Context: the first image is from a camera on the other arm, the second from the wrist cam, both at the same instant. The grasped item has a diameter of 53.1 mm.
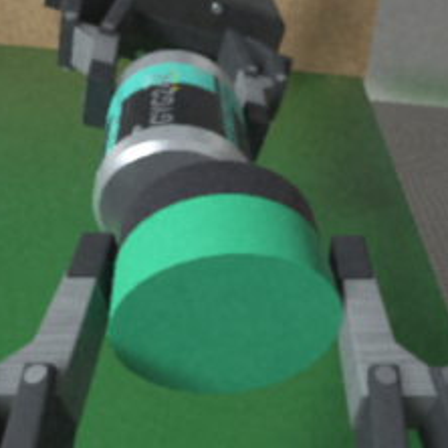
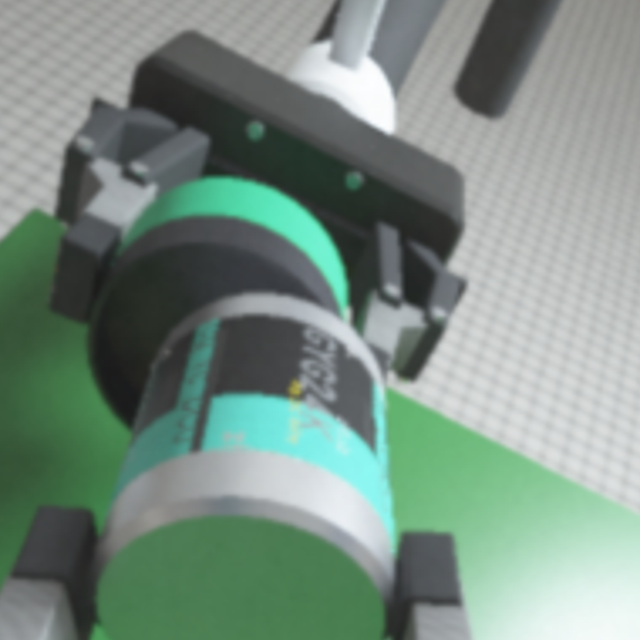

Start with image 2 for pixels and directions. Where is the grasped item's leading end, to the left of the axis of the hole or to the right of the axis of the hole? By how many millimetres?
13.1 mm right
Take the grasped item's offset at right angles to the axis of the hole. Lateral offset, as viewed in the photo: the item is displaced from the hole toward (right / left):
Right
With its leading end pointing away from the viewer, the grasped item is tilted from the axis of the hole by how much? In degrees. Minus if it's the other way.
0
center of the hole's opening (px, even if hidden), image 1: [220, 242]
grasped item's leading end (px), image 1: [178, 215]
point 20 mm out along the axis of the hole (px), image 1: [216, 202]
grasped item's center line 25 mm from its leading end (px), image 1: [178, 169]
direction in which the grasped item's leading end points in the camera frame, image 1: [0.14, 0.70, -0.70]
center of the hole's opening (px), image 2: [217, 369]
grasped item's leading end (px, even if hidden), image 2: [269, 398]
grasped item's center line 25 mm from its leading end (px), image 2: [260, 466]
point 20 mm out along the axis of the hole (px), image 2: [206, 418]
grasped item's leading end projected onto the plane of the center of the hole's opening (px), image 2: [272, 375]
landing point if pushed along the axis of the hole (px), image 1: [178, 236]
